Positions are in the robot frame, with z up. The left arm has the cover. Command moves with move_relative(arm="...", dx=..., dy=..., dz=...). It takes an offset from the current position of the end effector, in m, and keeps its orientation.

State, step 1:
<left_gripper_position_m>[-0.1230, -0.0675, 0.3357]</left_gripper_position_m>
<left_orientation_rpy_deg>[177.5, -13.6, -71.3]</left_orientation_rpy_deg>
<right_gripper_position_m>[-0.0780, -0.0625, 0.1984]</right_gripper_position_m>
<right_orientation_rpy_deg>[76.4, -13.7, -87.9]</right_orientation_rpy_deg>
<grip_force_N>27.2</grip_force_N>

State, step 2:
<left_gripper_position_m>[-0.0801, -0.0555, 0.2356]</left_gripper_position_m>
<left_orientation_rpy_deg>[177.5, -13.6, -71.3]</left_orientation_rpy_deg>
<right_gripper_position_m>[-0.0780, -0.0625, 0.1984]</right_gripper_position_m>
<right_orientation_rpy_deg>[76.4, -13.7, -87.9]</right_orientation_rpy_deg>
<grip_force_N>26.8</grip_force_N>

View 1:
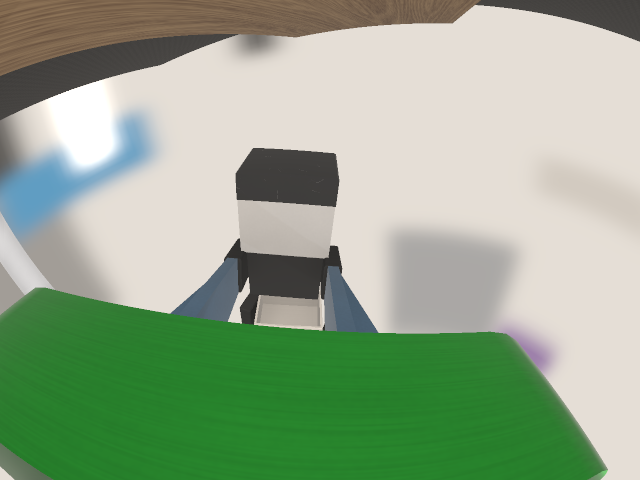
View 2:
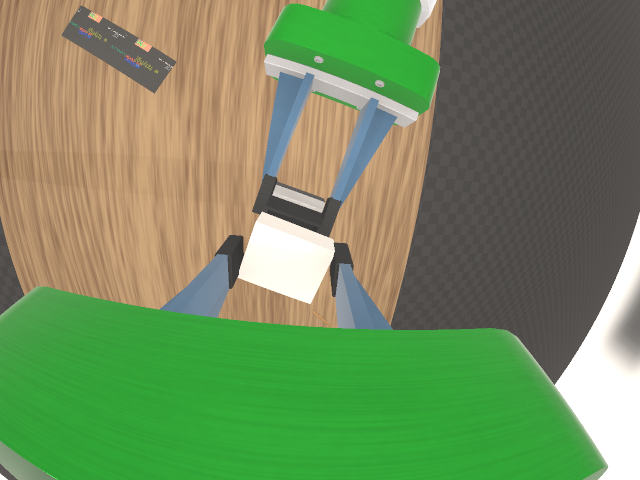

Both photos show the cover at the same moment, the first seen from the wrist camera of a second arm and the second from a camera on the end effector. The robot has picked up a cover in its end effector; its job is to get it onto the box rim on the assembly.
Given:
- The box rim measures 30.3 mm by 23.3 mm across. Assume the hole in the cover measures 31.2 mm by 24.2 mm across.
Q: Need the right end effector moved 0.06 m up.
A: move_relative(arm="right", dx=0.0000, dy=0.0000, dz=0.0600)
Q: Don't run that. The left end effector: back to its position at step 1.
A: move_relative(arm="left", dx=-0.0429, dy=-0.0120, dz=0.1001)
